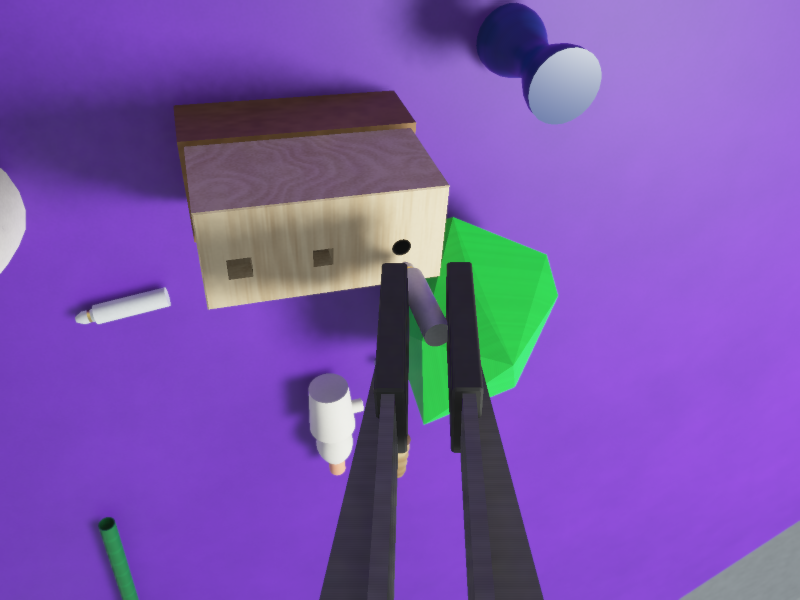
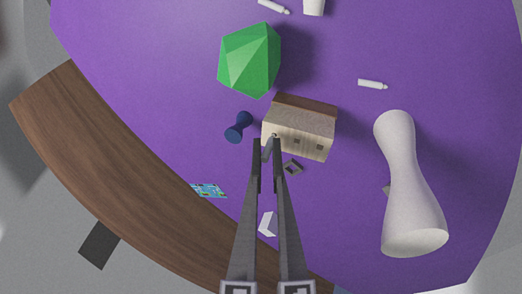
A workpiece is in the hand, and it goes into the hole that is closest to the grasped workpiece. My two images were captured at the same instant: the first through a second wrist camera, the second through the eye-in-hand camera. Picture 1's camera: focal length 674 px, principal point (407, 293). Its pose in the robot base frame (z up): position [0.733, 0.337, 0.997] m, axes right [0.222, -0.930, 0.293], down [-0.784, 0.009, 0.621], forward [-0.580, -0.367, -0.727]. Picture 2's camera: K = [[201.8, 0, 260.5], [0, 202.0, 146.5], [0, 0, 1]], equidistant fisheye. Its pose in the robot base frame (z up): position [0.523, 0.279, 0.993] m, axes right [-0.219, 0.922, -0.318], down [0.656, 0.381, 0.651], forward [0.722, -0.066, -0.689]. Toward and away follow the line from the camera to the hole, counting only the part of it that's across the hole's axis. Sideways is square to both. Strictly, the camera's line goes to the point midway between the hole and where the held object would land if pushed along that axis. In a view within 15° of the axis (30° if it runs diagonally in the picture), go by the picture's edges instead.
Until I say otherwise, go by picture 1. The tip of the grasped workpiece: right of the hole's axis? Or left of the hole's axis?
Left
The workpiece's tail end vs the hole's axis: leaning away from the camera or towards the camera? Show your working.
If it were straight, the workpiece would be seen about 41° from end-on
It's seen about 37° from end-on
Its tail end leans 41 - 37 = 4° towards the camera, so its tip points away from the camera
Final answer: Towards
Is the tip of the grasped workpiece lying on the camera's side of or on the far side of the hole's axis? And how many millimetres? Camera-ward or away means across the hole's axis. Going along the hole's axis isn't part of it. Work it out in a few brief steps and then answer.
Picture 1: tip at (404, 264), hole at (401, 247)
Picture 2: tip at (273, 134), hole at (274, 135)
Let g be the gap along the axis, d the offset away from picture 1's camera, and s the offset to the right in picture 1
s ≈ -1.4 mm
In picture 1 it looks 4.4 mm out along the axis: 0.64 g + 0.77 d = 4.4
In picture 2 it looks -0.3 mm out along the axis: 0.67 g - 0.6 d + 0.44 s = -0.3
Solving: g = 3.2 mm, d = 3.1 mm
Final answer: Far side, 3.1 mm
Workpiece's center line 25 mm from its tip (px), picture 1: (432, 323)
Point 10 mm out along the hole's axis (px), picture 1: (413, 270)
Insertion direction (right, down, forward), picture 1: [-0.29, -0.62, 0.73]
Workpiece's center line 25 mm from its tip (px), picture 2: (265, 156)
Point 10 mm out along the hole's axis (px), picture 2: (270, 142)
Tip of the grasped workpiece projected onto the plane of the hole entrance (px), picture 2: (274, 132)
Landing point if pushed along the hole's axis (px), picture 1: (400, 257)
